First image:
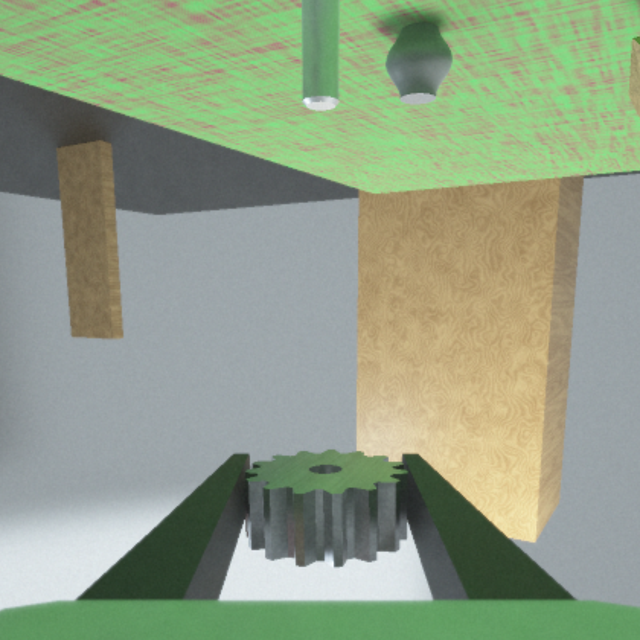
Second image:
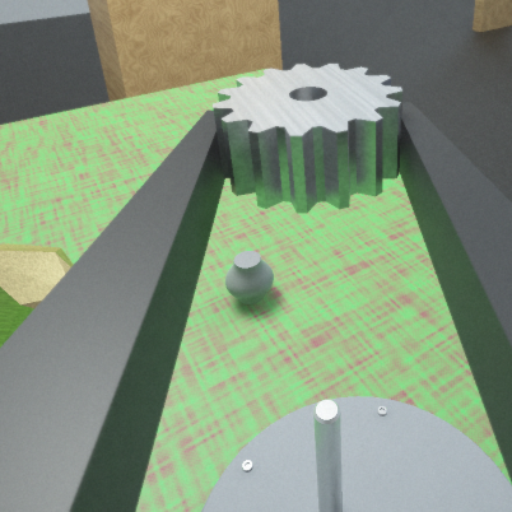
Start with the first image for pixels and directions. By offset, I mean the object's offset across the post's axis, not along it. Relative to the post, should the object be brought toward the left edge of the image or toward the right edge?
It should be brought toward the left edge.
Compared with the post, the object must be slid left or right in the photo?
Left
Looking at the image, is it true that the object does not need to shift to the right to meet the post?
Yes
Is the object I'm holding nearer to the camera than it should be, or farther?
It's farther than it should be.
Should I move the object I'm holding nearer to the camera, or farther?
I should move it nearer.
